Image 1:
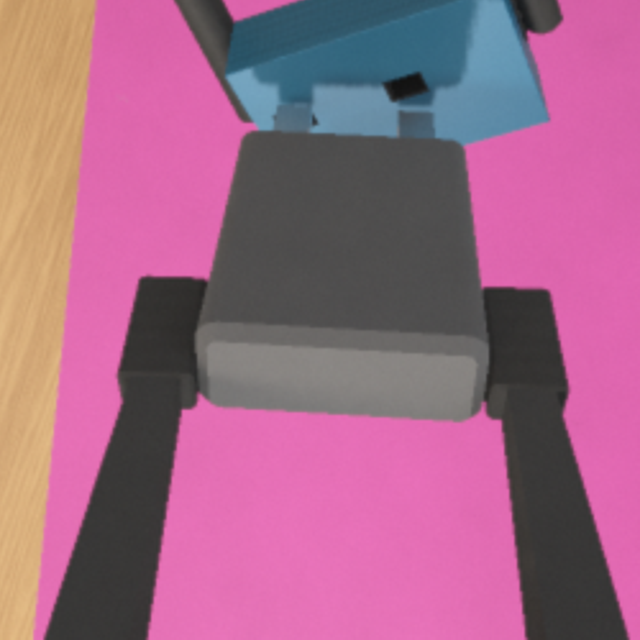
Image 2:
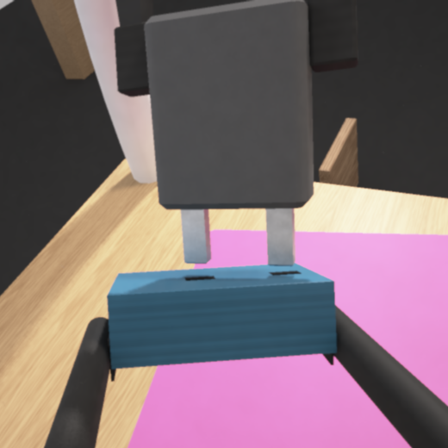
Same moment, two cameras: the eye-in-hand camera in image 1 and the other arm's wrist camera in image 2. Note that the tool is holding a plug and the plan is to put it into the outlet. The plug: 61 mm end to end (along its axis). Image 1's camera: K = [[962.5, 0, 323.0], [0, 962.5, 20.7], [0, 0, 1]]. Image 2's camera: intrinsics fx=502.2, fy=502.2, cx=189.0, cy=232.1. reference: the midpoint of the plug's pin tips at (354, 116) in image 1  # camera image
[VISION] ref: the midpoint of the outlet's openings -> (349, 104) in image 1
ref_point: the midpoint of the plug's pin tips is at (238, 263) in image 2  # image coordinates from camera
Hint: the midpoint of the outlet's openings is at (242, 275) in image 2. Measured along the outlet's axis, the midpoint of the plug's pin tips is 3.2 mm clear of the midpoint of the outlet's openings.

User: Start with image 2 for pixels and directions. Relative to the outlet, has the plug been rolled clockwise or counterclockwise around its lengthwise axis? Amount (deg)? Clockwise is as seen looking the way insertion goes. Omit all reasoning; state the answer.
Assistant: Clockwise, 24°
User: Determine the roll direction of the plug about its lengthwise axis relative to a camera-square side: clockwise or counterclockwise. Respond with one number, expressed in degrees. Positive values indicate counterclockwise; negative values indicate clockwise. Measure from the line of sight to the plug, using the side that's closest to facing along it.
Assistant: -15
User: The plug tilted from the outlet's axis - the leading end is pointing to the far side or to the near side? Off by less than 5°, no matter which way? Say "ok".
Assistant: Far side
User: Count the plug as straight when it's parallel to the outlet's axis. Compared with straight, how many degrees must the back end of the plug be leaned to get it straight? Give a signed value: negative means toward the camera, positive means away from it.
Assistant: +8°
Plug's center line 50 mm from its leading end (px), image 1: (343, 320)
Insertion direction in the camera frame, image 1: [0.03, -0.58, 0.81]
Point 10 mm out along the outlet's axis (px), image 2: (241, 236)
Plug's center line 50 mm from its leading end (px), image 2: (228, 59)
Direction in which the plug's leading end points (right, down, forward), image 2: [0.07, 0.98, 0.20]
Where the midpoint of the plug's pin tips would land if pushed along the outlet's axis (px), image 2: (239, 275)
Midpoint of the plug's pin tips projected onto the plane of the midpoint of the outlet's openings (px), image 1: (354, 104)
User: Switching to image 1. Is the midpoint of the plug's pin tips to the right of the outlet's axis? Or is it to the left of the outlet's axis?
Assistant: Right
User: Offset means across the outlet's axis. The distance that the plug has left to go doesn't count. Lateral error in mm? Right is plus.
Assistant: 0.9 mm
